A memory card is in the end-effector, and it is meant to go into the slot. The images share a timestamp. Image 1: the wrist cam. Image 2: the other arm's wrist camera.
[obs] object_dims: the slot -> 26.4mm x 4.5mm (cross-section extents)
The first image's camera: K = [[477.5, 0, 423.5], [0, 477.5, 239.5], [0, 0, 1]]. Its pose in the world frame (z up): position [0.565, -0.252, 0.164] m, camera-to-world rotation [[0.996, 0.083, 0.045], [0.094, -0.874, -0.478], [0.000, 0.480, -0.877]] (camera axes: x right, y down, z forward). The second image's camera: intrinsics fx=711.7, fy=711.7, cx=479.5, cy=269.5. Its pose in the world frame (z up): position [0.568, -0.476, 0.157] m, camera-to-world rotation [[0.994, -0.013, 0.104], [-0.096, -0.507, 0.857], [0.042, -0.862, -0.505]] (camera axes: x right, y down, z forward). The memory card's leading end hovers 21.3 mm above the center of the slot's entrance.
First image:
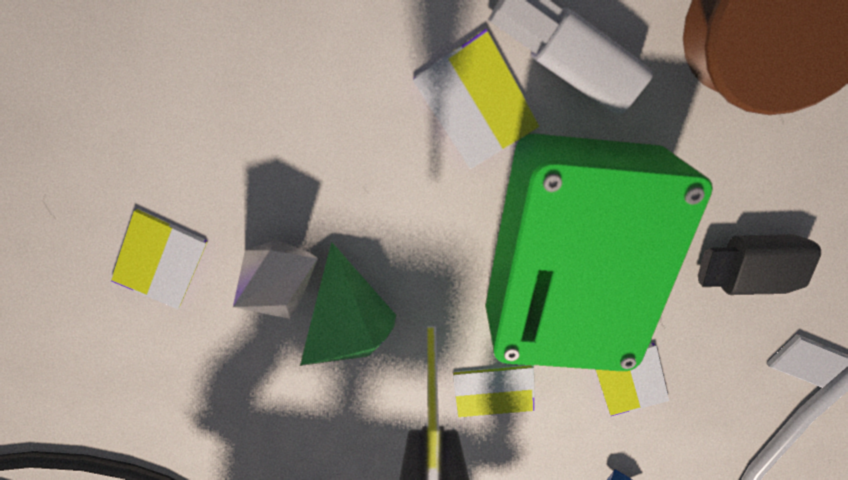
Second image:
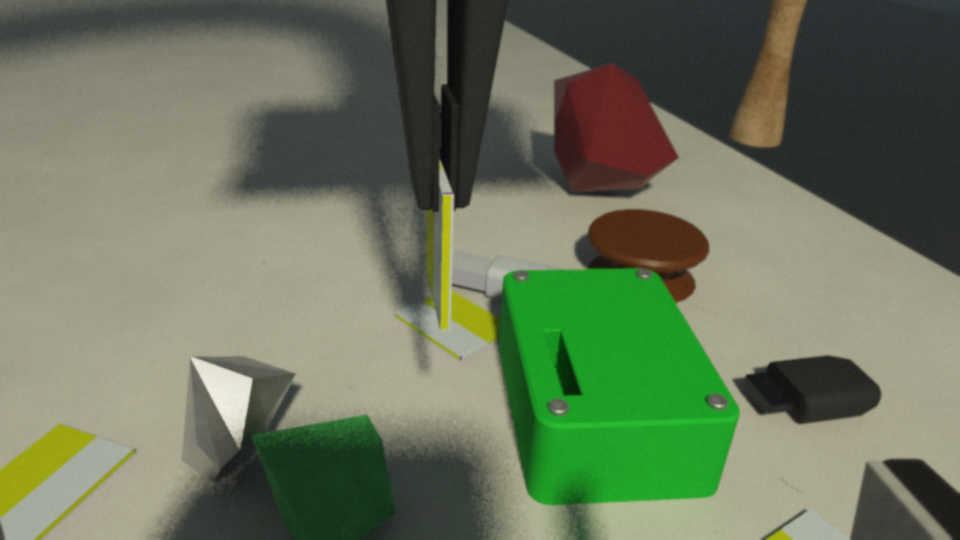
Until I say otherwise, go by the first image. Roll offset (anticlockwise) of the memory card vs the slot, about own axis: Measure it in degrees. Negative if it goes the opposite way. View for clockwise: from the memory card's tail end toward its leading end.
5

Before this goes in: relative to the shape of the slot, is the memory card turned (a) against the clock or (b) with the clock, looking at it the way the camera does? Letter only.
a

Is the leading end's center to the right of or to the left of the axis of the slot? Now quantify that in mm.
Left, 31.9 mm

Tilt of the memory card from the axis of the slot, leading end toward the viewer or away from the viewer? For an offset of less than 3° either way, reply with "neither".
neither
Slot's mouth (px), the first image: (536, 307)
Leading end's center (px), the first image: (431, 361)
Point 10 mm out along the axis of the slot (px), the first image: (544, 328)
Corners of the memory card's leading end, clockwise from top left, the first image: (427, 325), (435, 325), (434, 394), (427, 394)
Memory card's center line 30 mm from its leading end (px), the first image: (433, 462)
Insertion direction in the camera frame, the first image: [0.00, -0.48, 0.88]
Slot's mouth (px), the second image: (562, 360)
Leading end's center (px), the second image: (437, 301)
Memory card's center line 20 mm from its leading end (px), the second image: (438, 223)
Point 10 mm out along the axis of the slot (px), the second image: (566, 327)
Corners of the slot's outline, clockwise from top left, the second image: (544, 330), (560, 329), (582, 394), (563, 394)
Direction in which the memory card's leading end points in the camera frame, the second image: [-0.04, 0.86, 0.51]
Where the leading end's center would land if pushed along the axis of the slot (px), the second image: (436, 375)
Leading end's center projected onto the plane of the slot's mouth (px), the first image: (430, 312)

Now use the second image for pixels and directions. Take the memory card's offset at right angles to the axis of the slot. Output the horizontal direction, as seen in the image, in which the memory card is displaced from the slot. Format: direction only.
left

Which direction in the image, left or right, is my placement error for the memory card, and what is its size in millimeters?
Left, 30.7 mm
